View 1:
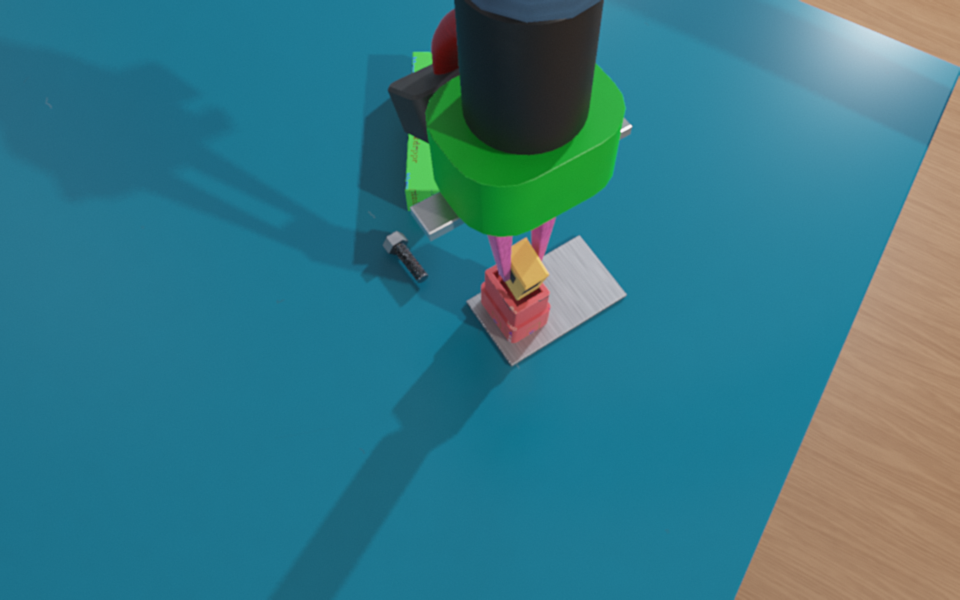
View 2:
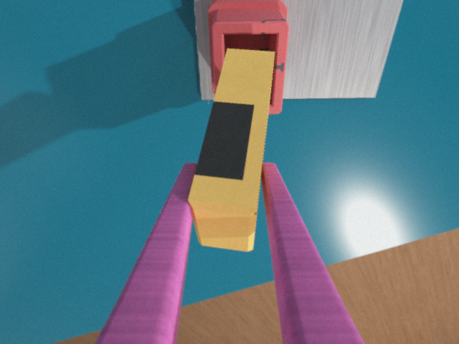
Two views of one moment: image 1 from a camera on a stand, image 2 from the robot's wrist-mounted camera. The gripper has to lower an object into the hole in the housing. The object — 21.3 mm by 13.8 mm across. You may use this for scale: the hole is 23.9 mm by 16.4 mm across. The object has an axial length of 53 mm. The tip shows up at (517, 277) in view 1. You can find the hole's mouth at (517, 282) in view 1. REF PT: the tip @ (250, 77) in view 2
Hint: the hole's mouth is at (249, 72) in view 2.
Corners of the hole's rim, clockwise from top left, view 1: (492, 273), (517, 258), (541, 291), (517, 306)
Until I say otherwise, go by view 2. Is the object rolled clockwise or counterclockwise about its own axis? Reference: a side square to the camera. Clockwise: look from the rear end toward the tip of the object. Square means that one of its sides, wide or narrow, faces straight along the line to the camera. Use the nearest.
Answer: Counterclockwise
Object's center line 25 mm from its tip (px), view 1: (521, 271)
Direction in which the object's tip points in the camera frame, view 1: [-0.04, 0.11, 0.99]
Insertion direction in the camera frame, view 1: [-0.01, 0.42, 0.91]
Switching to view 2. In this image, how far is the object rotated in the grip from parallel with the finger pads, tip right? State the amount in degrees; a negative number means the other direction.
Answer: +9
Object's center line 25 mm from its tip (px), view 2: (239, 136)
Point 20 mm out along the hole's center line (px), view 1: (519, 265)
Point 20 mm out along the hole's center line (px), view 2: (252, 99)
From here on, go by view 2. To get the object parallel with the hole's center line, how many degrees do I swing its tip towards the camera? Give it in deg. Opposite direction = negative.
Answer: -15
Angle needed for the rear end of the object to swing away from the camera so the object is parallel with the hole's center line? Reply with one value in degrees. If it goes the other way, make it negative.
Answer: -15
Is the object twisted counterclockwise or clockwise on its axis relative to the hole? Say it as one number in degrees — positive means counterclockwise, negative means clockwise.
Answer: -1
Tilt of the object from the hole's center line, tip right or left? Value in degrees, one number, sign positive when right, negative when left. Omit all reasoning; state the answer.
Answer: +11
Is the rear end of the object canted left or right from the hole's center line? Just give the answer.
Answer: Left
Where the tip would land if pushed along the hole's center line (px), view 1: (516, 281)
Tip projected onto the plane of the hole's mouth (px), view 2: (249, 71)
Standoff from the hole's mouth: 0.52 cm
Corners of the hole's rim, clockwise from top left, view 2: (223, 34), (277, 34), (271, 105), (225, 106)
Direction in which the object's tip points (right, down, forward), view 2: [0.15, -0.81, 0.57]
